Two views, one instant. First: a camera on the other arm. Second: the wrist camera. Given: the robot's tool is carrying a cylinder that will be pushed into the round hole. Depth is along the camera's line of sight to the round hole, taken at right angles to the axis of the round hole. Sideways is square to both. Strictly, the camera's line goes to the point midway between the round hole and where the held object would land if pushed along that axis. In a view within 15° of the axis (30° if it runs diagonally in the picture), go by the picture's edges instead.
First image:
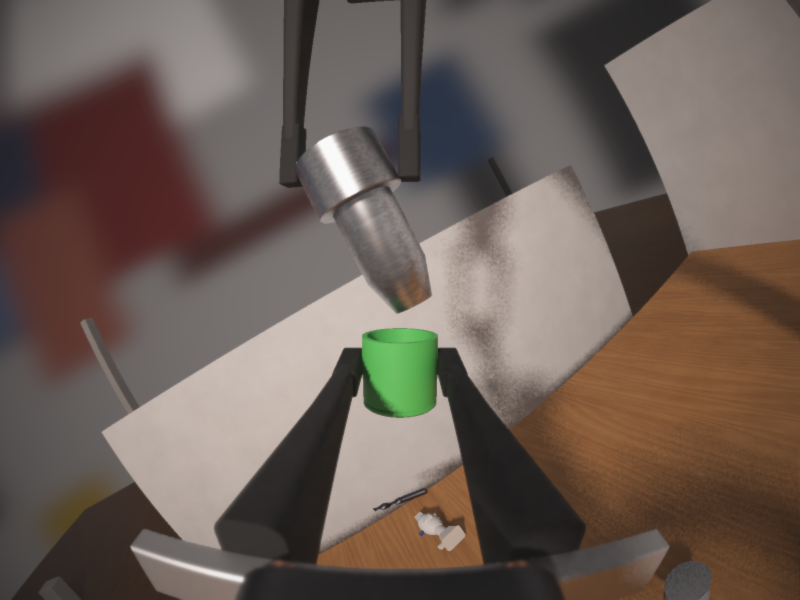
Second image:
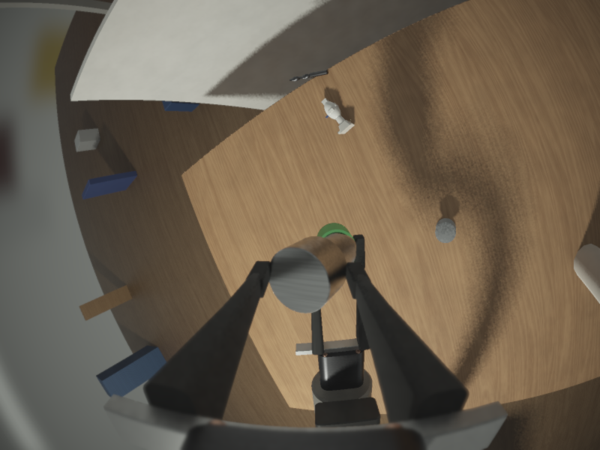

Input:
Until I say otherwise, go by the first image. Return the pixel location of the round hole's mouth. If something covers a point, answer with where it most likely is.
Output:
(400, 335)

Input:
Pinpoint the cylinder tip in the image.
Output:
(414, 304)

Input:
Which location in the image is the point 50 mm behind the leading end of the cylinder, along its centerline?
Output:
(361, 202)

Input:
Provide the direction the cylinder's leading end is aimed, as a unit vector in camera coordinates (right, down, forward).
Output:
[0.46, 0.89, 0.08]

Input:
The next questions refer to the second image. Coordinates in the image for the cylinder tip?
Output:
(345, 246)

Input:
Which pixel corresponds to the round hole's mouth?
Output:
(336, 248)

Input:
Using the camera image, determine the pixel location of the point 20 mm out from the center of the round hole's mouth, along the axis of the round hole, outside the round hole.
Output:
(339, 255)

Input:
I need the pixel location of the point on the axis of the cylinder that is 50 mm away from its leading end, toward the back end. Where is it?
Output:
(318, 266)

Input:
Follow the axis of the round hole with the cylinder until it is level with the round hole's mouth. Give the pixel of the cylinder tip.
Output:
(343, 242)

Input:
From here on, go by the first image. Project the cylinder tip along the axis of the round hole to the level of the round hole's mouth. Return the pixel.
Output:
(413, 332)

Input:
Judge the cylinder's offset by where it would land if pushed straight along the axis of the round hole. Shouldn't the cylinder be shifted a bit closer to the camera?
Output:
Yes

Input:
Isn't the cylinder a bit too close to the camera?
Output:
No

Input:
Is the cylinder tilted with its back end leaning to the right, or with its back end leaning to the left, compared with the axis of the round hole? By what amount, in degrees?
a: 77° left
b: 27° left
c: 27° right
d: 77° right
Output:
b

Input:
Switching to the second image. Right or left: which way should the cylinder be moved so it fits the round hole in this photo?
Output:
left

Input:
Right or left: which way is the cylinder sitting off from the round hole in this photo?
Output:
right
